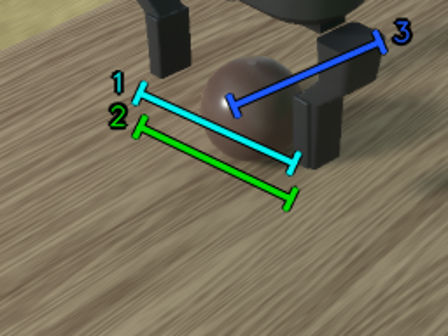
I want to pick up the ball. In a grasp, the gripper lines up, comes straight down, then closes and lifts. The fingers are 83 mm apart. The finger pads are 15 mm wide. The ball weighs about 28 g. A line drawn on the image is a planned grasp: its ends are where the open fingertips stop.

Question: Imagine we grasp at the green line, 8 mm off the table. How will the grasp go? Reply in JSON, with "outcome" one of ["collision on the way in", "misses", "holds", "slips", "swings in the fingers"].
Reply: {"outcome": "slips"}
